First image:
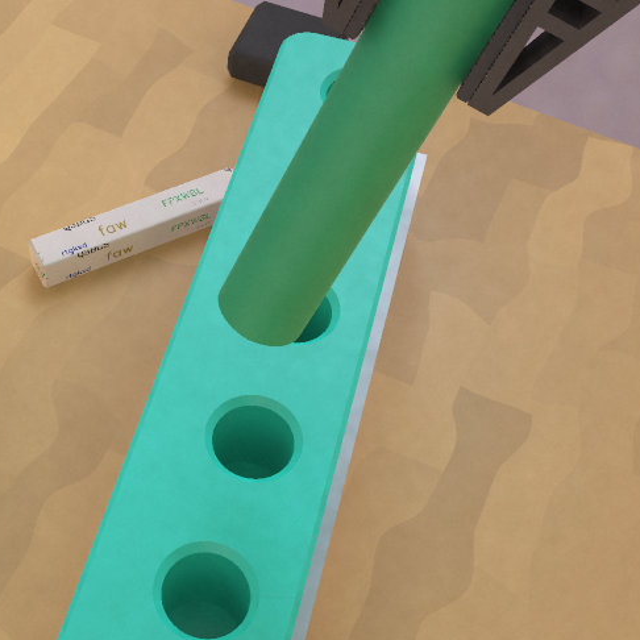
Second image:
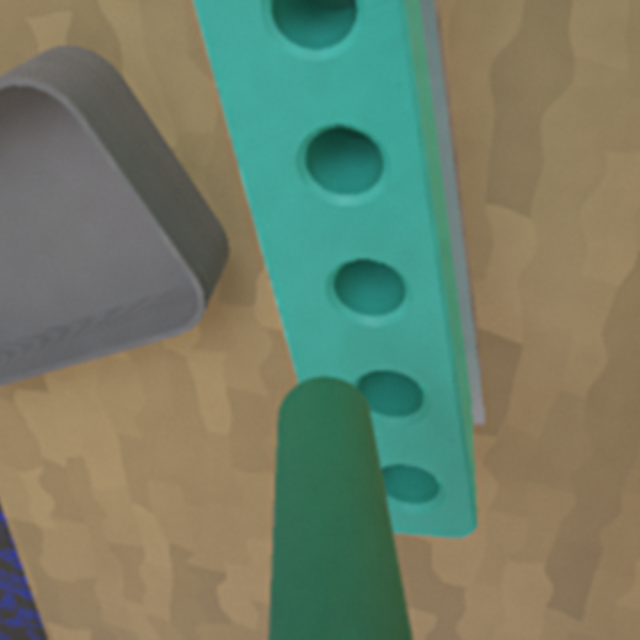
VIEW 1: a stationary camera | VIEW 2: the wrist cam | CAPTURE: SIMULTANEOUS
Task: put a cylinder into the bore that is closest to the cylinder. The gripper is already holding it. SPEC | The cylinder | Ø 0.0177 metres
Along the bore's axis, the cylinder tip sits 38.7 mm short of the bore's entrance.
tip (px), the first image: (258, 315)
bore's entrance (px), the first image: (253, 437)
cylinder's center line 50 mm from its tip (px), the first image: (374, 119)
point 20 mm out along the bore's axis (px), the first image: (261, 391)
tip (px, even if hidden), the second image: (324, 416)
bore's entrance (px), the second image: (368, 293)
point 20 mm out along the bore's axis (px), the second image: (358, 358)
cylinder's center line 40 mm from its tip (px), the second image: (338, 622)
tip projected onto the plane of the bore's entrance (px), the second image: (350, 277)
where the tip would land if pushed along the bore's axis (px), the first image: (244, 413)
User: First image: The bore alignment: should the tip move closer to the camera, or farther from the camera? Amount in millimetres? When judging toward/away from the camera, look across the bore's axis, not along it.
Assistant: closer, 5.6 mm
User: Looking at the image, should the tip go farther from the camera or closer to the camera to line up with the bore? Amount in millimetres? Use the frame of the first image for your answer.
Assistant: closer, 5.6 mm
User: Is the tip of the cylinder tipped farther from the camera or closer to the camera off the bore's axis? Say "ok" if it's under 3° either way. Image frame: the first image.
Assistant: closer
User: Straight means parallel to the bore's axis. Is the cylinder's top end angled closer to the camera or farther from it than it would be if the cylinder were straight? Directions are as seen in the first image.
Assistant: It's angled farther from the camera.
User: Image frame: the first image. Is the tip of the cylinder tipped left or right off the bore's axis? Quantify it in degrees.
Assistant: left, 17°
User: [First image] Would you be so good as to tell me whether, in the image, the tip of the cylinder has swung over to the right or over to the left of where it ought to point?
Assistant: It has swung 17° over to the left.
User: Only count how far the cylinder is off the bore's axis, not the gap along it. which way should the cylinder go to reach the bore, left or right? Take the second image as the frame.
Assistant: right
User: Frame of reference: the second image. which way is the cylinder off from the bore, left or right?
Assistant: left
